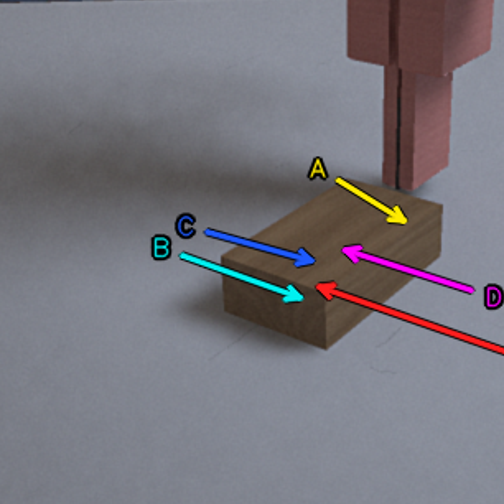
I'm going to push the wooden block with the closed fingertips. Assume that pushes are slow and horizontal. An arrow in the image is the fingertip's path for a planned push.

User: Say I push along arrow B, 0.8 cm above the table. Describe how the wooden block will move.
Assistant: It slides, and turns counterclockwise by about 35° (seen from above).
